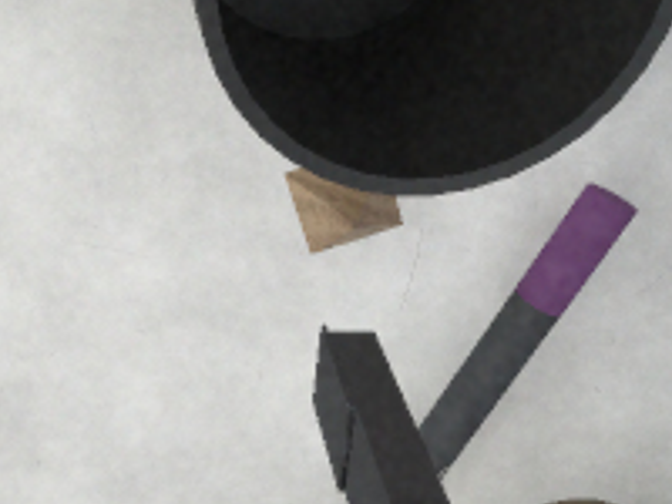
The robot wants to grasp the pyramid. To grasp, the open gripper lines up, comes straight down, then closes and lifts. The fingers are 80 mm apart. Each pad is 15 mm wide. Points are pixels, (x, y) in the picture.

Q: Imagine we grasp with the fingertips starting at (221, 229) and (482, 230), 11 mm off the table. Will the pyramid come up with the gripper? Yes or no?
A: No
